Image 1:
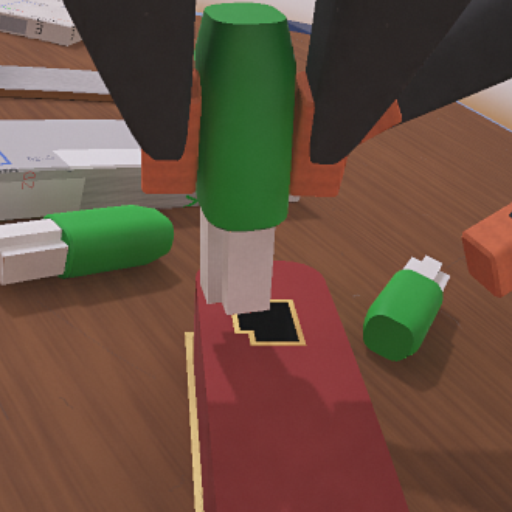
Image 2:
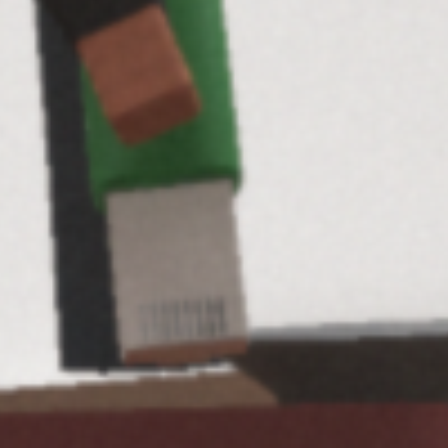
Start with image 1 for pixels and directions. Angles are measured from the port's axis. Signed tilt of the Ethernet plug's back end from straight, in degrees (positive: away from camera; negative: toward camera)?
-6°
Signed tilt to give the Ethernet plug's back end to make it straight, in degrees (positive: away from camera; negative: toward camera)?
+6°
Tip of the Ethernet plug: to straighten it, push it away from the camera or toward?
Toward
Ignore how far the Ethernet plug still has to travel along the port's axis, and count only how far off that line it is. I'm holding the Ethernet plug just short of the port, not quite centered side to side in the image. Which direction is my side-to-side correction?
Rightward.
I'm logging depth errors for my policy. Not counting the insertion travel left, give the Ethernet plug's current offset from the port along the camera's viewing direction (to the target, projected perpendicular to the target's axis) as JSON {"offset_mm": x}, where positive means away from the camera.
{"offset_mm": -3.6}
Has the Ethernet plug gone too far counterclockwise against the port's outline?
Yes
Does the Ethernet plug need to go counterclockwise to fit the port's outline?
No
